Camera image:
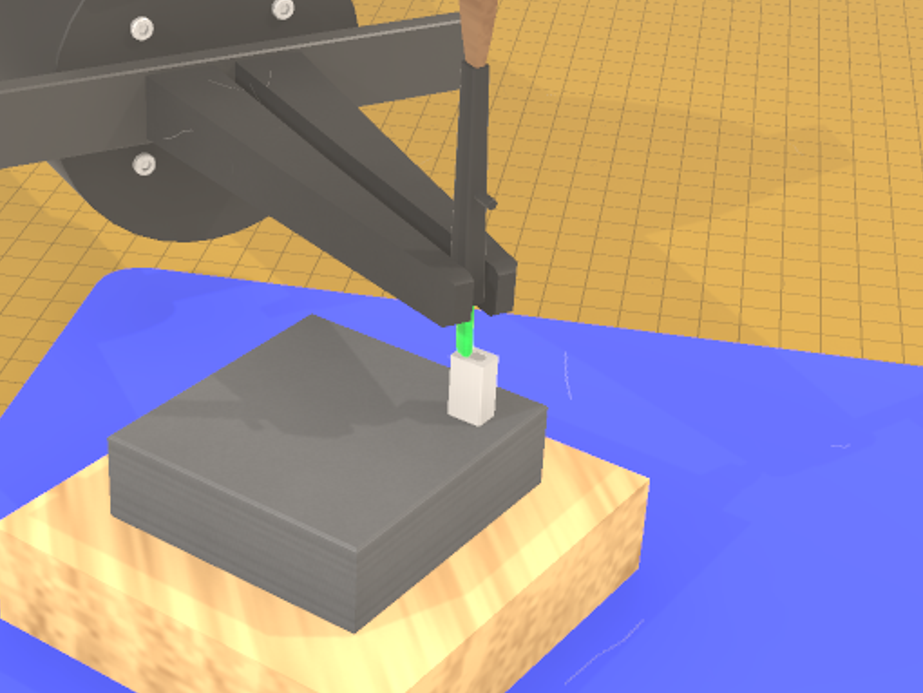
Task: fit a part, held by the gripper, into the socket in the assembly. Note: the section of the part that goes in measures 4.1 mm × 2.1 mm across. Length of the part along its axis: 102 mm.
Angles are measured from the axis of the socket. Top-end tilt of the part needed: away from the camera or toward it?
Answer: The top end needs tilting 2° away from the camera.
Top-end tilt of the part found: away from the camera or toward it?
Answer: The top end is tilted 2° toward the camera.
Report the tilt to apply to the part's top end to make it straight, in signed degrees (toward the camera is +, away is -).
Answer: -2°
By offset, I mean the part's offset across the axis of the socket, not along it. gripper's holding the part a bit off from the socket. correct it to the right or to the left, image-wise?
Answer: to the right
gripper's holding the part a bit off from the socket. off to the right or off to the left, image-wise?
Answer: to the left
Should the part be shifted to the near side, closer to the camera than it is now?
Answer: No
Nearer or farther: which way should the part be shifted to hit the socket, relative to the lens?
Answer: Farther
